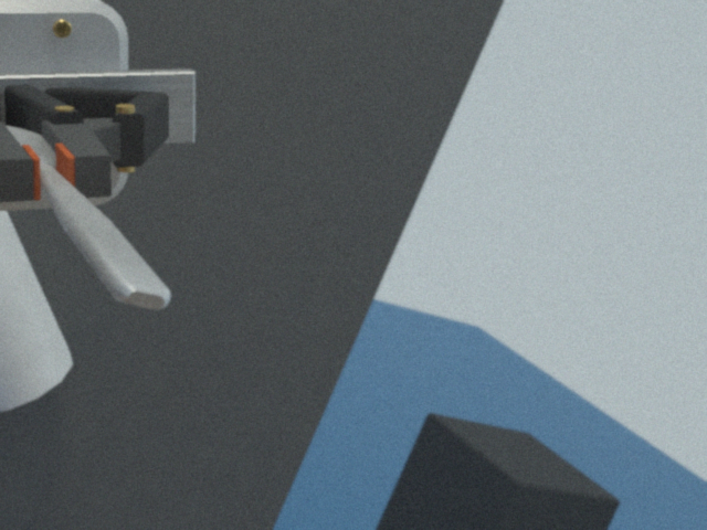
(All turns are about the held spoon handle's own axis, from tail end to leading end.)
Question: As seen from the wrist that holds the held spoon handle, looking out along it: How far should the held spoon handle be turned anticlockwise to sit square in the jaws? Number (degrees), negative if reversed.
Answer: -16.5
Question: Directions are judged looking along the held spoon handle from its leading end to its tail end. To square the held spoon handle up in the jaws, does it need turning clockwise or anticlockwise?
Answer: Anticlockwise
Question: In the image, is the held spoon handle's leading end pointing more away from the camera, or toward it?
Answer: Toward
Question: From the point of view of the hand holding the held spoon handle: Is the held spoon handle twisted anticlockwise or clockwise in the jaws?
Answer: Anticlockwise
